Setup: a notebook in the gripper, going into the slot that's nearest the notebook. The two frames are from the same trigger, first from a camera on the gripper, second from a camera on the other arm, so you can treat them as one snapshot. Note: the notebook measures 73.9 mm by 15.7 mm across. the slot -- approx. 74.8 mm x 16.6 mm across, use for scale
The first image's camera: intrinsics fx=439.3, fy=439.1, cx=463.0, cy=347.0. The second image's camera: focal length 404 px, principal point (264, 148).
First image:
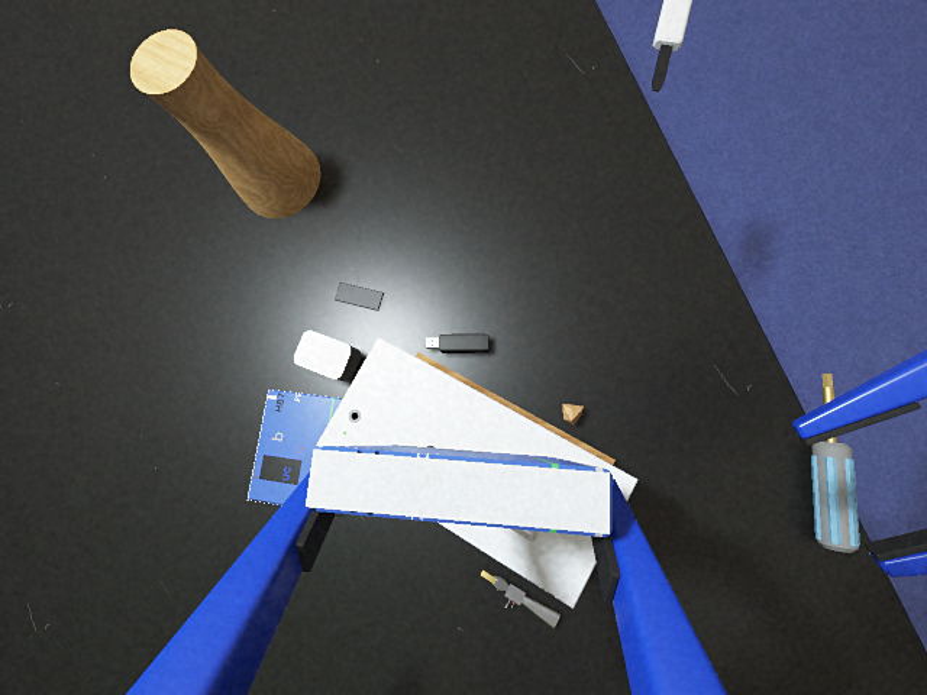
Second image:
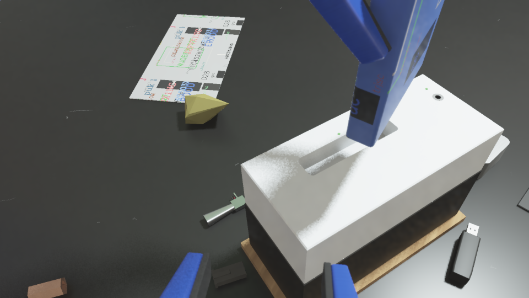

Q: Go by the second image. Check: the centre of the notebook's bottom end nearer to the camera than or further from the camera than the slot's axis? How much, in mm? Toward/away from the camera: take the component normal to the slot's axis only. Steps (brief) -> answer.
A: Leading end at (385, 98), slot at (349, 144)
Gap along the axis ≈ 48.0 mm
Pushed straight in, it lands at (372, 154)
Its miss has a component of 6.1 px nearer to the camera
Scale that way ≈ 1.12 px/mm
Offset = 6.1 / 1.12 = 5.4 mm
Final answer: 5.4 mm nearer
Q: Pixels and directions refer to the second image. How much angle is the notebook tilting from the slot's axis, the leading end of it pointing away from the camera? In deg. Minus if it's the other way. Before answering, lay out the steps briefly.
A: If it were straight, the notebook would be seen about 50° from end-on
It's seen about 45° from end-on
Its back end leans 50 - 45 = 5° nearer to the camera, so its leading end points further from the camera
Final answer: +5
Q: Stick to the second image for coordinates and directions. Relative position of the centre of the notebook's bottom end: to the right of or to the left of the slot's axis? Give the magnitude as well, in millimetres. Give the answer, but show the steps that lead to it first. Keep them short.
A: Leading end at (385, 98), slot at (349, 144)
Gap along the axis ≈ 48.0 mm
Pushed straight in, it lands at (372, 154)
Its miss has a component of 24.4 px to the right
Scale that way ≈ 1.56 px/mm
Offset = 24.4 / 1.56 = 15.6 mm
Final answer: 15.6 mm right
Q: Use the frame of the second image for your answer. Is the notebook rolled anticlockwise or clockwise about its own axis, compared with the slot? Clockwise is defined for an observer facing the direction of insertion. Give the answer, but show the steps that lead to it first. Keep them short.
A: Across its leading end, its midline runs from (374, 94) to (397, 103)
Matched to the slot, that would run from (377, 91) to (394, 106)
So it's rolled about 25° anticlockwise
Final answer: anticlockwise
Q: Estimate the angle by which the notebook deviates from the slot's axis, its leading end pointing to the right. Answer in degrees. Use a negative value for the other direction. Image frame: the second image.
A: -1
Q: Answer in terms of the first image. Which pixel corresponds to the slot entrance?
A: (479, 491)
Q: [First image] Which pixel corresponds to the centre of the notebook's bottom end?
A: (472, 468)
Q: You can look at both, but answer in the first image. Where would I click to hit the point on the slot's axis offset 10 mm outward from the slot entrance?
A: (477, 494)
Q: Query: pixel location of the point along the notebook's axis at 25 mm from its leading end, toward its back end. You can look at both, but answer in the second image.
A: (395, 64)
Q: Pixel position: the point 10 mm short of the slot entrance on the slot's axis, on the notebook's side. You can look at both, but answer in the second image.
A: (351, 133)
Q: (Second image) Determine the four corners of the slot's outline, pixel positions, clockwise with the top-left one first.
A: (296, 159), (382, 115), (399, 128), (311, 176)
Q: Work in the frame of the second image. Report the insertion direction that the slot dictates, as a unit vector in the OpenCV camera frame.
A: [0.04, 0.67, 0.74]
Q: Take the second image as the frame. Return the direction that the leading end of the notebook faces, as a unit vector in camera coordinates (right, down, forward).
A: [0.05, 0.60, 0.80]
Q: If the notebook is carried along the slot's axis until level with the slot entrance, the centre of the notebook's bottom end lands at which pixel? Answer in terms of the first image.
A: (483, 460)
